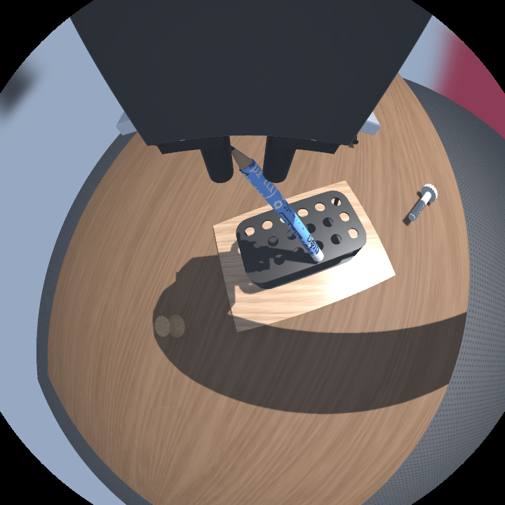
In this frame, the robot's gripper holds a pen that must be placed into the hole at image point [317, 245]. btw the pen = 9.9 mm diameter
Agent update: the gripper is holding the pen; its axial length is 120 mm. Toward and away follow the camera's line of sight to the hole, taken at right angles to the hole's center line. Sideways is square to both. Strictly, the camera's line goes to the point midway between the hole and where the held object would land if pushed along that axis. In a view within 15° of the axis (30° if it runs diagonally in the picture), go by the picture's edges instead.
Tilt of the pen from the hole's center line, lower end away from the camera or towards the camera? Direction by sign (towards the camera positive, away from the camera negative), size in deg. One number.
6
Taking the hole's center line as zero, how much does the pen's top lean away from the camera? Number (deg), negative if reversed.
6
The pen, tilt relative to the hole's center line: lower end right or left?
right
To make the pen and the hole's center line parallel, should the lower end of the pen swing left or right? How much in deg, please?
left, 28 degrees
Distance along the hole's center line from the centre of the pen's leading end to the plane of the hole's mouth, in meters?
Unclear from this far: probably 0.0000 to 0.0190 m. A closer look would help.
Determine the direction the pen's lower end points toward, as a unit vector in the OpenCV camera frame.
[0.60, 0.50, 0.62]
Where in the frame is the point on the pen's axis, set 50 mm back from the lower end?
x=294, y=223
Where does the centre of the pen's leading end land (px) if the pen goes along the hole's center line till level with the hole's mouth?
x=318, y=258
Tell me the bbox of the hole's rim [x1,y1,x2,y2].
[312, 240, 323, 251]
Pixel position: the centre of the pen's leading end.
x=318, y=257
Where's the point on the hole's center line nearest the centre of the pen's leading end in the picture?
x=318, y=244
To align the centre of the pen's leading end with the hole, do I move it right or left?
left
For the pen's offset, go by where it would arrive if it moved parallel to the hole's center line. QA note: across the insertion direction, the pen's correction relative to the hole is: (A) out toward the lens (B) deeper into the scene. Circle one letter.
B
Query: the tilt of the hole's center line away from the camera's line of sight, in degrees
21 degrees
